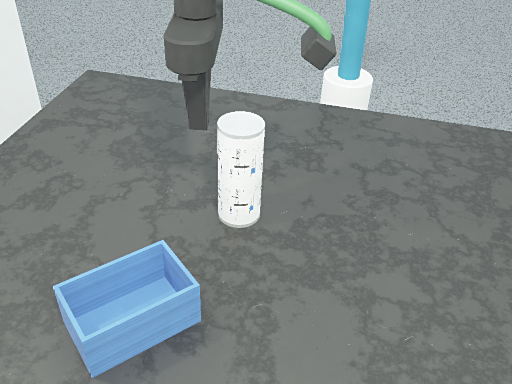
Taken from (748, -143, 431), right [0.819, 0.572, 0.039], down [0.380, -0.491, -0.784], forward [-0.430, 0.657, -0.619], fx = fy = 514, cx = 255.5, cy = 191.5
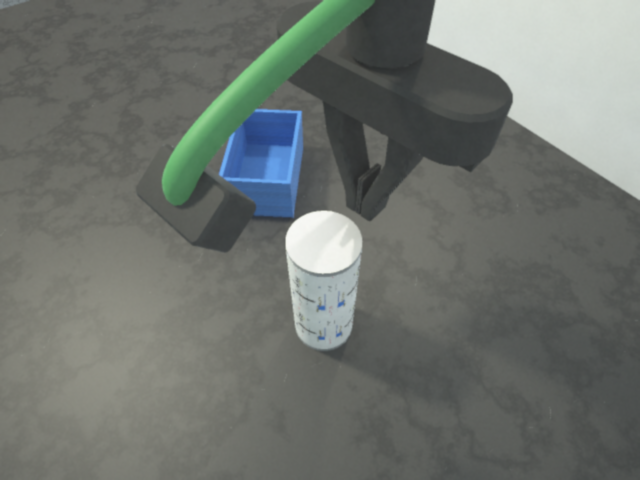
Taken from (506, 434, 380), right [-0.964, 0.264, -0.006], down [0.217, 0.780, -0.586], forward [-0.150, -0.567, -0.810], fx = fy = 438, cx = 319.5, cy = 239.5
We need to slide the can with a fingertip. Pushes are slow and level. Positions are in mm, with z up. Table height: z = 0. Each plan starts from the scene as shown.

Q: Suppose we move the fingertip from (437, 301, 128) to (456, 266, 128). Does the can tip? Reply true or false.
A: true

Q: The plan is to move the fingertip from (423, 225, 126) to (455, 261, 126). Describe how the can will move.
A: It starts to tip over.
